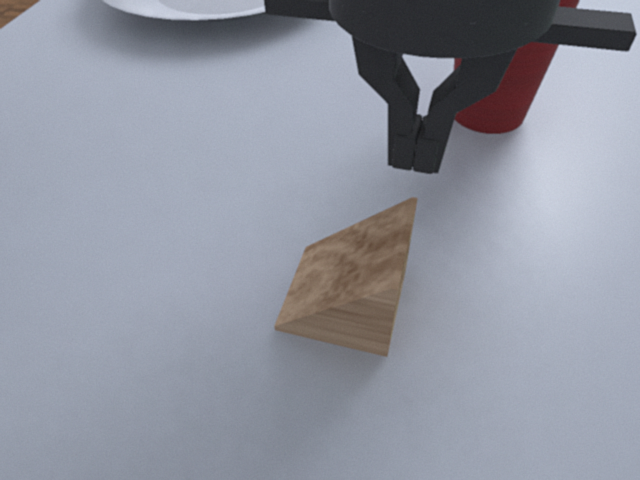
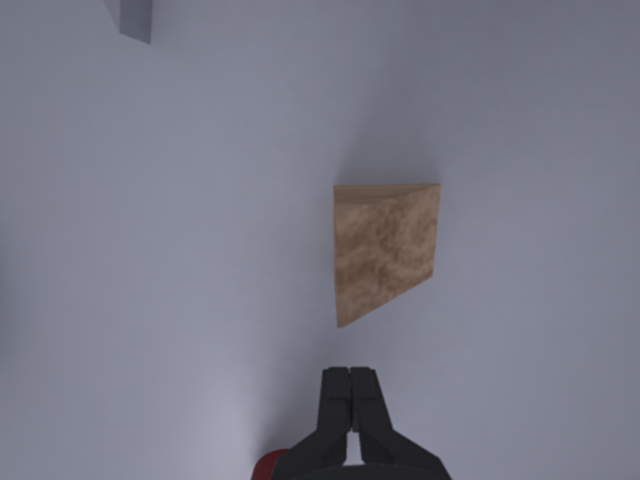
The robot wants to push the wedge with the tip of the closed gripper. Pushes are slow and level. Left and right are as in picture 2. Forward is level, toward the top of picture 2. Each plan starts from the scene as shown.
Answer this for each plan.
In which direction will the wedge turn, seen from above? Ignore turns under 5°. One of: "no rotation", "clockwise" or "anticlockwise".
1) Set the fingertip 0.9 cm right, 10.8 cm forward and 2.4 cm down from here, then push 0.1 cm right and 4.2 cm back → no rotation
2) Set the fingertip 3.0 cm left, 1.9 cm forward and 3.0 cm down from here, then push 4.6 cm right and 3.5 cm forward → anticlockwise
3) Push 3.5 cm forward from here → clockwise
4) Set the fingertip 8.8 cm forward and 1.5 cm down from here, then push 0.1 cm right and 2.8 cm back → anticlockwise
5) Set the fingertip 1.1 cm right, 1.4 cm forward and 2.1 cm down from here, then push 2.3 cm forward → no rotation
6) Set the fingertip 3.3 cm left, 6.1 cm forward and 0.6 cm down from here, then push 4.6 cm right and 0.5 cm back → clockwise
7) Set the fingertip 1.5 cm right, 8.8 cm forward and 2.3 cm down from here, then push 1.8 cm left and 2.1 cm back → anticlockwise
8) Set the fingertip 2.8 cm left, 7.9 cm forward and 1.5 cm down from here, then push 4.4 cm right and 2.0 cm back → clockwise
